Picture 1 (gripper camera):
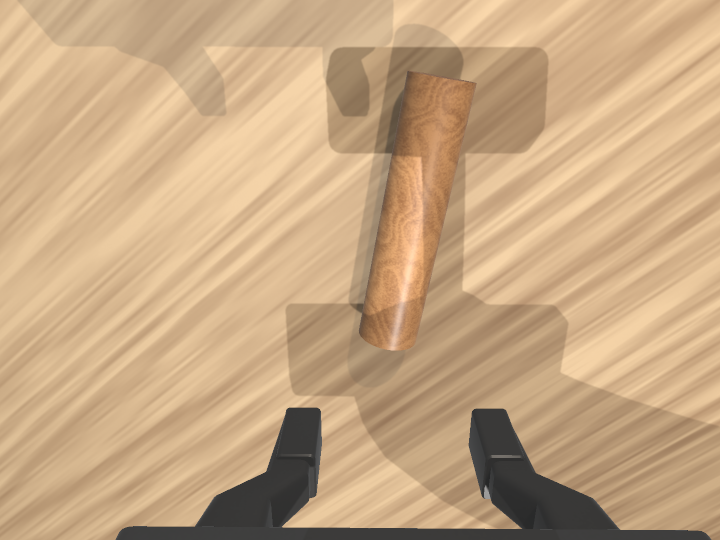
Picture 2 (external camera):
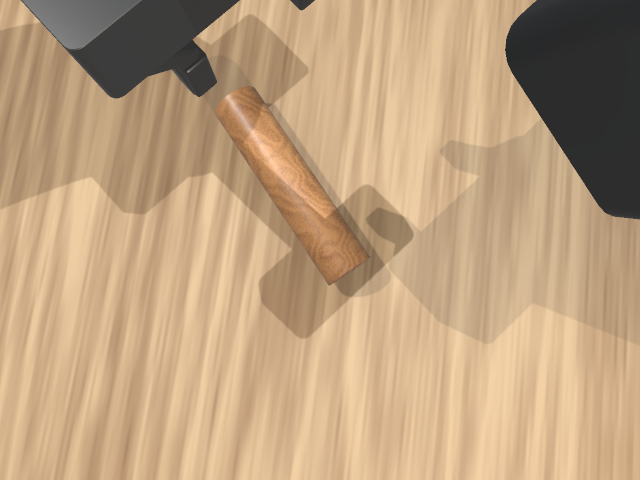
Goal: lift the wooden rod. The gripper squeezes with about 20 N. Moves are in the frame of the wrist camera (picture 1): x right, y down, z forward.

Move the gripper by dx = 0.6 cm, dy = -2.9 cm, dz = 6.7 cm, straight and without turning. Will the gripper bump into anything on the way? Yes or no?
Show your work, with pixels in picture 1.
Path of the gripper's tip: (395, 427) to (398, 313)
Height above the table: 13.0 cm to 5.7 cm
Nothing is in the way.
Answer: No
